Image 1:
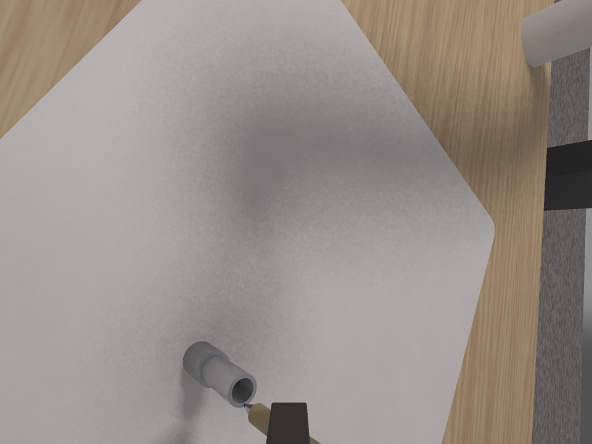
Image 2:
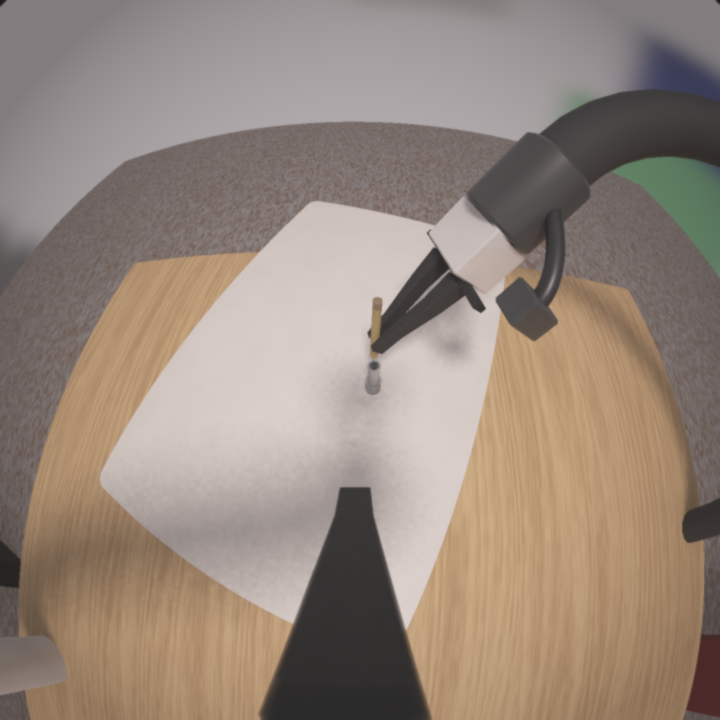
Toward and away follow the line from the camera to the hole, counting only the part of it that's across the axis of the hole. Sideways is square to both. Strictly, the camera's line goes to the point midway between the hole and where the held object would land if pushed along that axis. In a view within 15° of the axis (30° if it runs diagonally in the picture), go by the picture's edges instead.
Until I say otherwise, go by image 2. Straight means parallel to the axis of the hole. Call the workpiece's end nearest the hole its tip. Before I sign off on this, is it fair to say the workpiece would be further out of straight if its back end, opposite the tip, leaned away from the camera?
No

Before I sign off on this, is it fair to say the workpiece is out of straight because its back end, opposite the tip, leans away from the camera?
No

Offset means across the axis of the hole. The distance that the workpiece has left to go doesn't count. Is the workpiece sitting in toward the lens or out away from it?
out

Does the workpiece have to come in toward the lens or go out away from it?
in

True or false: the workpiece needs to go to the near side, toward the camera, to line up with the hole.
True

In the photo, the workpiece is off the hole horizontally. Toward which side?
The left side

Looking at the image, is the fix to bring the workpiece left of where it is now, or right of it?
The fix is to bring it right.
